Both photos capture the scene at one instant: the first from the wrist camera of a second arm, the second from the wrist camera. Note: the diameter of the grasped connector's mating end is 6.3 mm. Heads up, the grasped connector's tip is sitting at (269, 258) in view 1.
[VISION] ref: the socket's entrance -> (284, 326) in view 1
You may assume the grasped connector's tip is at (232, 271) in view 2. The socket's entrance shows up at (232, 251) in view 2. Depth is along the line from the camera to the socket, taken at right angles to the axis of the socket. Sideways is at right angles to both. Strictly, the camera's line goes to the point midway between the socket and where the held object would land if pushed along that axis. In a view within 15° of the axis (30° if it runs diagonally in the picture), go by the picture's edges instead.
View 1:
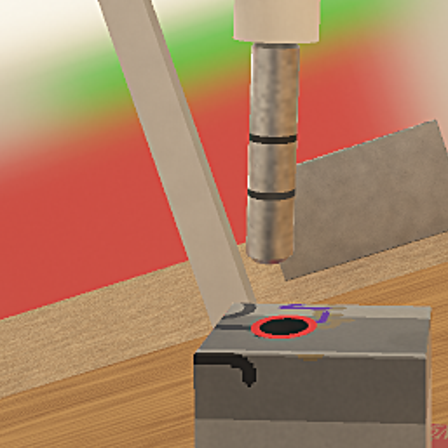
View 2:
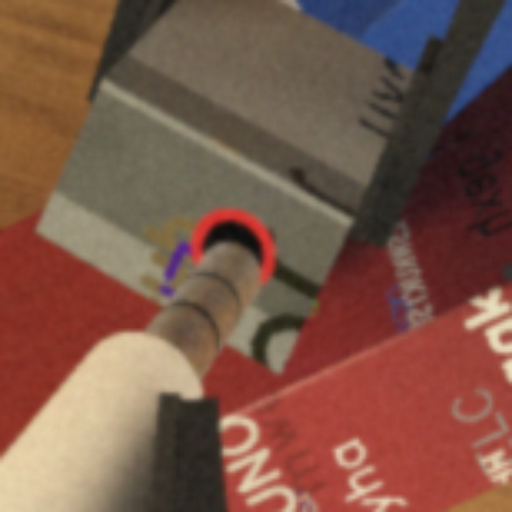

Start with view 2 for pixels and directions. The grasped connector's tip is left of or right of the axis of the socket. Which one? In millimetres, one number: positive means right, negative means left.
1.0
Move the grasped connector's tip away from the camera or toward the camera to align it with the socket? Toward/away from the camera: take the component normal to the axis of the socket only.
Away
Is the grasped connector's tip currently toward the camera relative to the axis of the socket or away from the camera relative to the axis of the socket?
Toward
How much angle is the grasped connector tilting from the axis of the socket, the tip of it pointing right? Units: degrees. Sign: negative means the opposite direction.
3
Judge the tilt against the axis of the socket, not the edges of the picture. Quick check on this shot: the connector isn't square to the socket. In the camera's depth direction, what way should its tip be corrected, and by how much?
Toward the camera, 2°
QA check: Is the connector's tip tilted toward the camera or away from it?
The tip is tilted 2° away from the camera.
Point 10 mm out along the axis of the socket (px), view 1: (283, 256)
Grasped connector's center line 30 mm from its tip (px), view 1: (276, 39)
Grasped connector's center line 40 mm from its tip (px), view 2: (100, 456)
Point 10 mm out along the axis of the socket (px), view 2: (209, 292)
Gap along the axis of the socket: 10.6 mm
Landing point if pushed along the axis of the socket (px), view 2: (256, 229)
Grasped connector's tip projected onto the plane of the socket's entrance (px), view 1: (270, 335)
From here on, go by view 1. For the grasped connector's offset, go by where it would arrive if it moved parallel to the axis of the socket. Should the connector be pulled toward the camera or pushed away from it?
pushed
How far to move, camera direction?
3.1 mm away from the camera.
